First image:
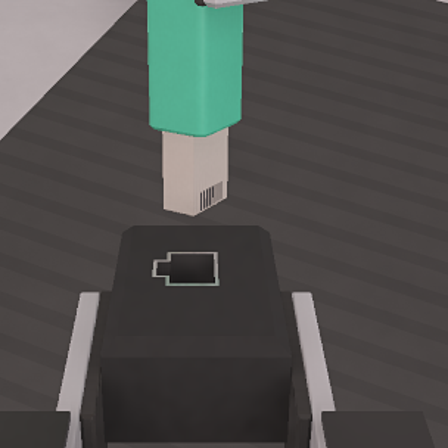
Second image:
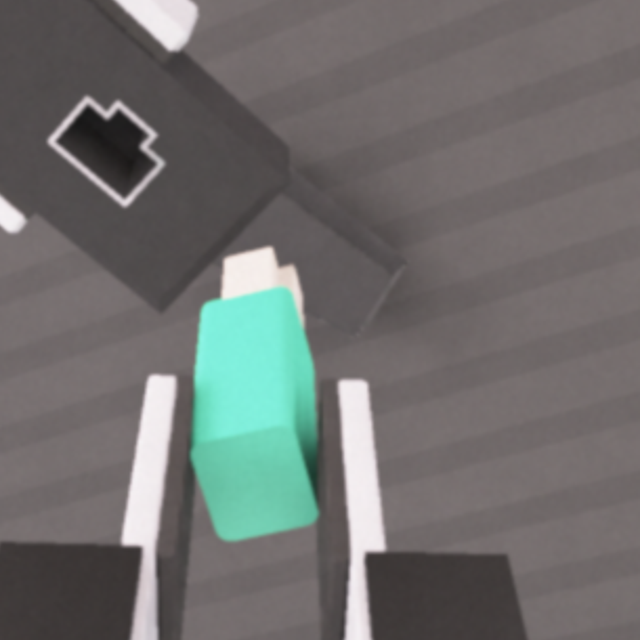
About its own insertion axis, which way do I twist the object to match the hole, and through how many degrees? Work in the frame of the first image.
Counterclockwise, through 33 degrees.

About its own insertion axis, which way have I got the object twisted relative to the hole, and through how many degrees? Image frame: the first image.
Clockwise, through 33 degrees.

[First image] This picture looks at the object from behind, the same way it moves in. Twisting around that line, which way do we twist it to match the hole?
Counterclockwise.

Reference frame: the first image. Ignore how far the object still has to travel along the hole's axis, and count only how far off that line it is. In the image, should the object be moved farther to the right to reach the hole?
No

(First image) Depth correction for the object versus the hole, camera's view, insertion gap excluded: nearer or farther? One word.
nearer

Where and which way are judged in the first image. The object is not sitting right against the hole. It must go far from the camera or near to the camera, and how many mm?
Near to the camera, by 28.0 mm.
